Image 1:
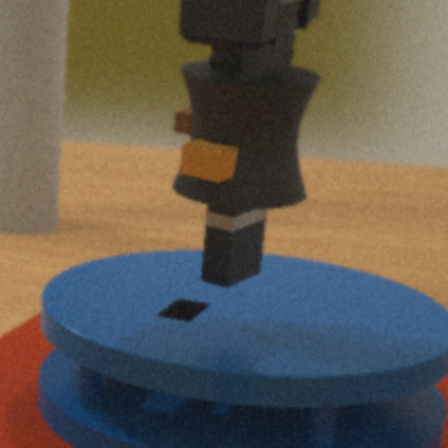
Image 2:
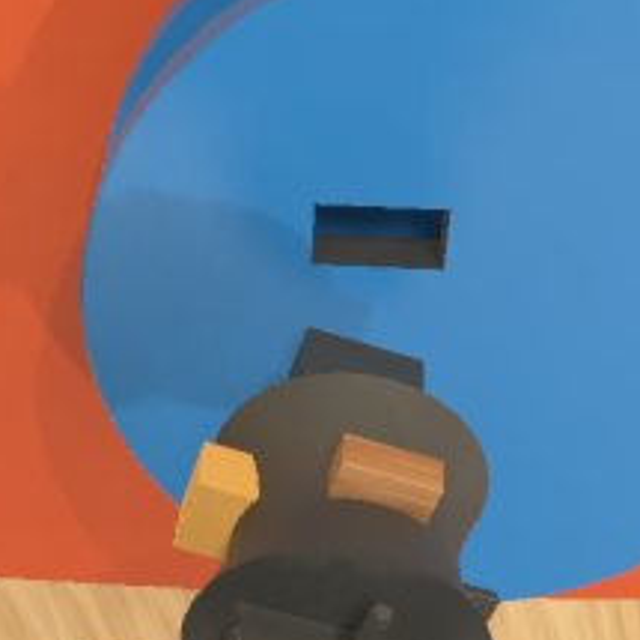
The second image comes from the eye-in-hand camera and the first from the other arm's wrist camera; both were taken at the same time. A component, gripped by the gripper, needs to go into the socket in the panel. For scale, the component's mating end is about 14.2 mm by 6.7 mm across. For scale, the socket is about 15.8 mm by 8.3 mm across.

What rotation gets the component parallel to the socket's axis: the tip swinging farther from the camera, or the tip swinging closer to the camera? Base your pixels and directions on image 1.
Closer

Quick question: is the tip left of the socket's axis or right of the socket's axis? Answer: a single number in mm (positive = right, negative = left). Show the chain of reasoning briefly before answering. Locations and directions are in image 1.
Tip at [230, 277], socket at [183, 309]
Gap along the axis ≈ 10.0 mm
Pushed straight in, it lands at [226, 320]
Its miss has a component of 43.6 px right
Scale that way ≈ 4.4 px/mm
Offset = 43.6 / 4.4 = 9.9 mm
=> 9.9

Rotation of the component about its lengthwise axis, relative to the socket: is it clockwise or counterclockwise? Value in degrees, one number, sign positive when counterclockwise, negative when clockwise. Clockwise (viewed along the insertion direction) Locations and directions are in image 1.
-15

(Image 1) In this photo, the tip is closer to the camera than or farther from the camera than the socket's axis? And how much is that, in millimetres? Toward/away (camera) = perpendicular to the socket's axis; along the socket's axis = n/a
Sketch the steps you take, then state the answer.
Image 1: tip at [230, 277], socket at [183, 309]
Image 2: tip at [356, 364], socket at [380, 237]
Let g be the gap along the axis, d the offset away from image 1's camera, and s the offset to the right in image 1
s ≈ 9.9 mm
In image 1 it looks 8.0 mm out along the axis: 0.96 g + 0.29 d - 0.01 s = 8.0
In image 2 it looks -3.6 mm across the axis (right is positive): 0.99 d + 0.16 s = -3.6
Solving: g = 10.0 mm, d = -5.2 mm
=> Closer, 5.2 mm
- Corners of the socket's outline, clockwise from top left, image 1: [155, 316], [178, 298], [211, 304], [190, 322]
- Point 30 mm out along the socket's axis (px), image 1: [194, 180]
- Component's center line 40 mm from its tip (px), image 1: [248, 95]
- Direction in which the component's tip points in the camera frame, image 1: [-0.05, 0.90, 0.44]
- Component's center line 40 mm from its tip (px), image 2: [339, 621]
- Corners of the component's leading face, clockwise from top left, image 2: [309, 326], [421, 360], [402, 400], [292, 368]
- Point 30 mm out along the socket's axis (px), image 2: [390, 397]
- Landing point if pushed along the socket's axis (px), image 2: [355, 314]
